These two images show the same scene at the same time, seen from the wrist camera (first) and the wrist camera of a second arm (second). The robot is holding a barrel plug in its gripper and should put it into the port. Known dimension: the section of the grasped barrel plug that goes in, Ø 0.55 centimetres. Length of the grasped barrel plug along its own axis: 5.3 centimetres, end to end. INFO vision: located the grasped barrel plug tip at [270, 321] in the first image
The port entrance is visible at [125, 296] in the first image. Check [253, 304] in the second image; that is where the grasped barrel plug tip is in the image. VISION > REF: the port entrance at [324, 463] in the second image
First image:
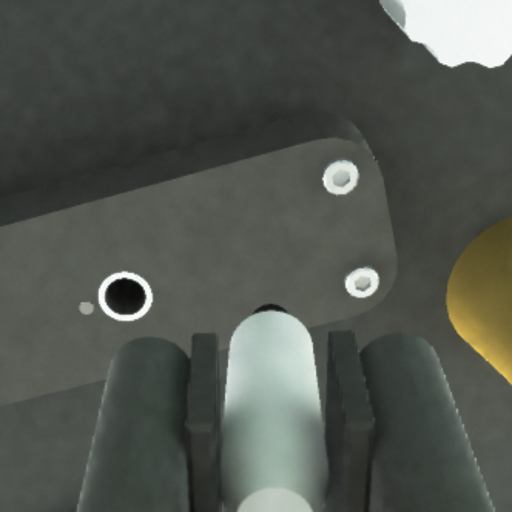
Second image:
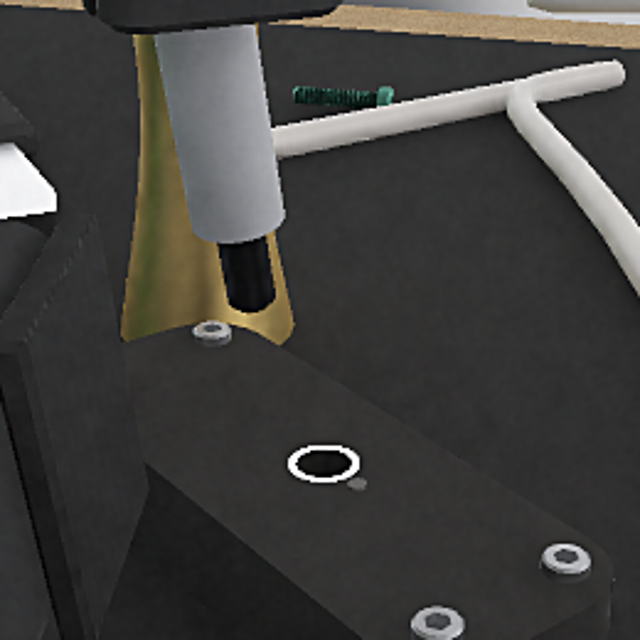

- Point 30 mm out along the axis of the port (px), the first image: [115, 411]

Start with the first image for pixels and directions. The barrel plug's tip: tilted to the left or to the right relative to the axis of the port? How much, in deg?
4° right

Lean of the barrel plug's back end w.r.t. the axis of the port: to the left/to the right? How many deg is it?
4° left

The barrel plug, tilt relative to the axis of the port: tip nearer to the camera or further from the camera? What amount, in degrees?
9° further

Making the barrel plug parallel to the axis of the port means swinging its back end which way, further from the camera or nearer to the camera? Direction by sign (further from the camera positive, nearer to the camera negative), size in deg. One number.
9
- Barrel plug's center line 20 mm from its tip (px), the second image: [225, 145]
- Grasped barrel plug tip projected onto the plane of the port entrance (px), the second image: [255, 384]
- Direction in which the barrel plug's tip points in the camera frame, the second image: [0.06, 0.84, 0.55]
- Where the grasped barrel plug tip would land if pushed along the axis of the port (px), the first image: [264, 287]
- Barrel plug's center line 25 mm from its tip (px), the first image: [271, 394]

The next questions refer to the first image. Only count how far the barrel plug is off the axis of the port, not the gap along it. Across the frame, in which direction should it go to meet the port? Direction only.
left

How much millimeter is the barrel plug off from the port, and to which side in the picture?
19.7 mm to the right
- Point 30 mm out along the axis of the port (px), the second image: [323, 196]
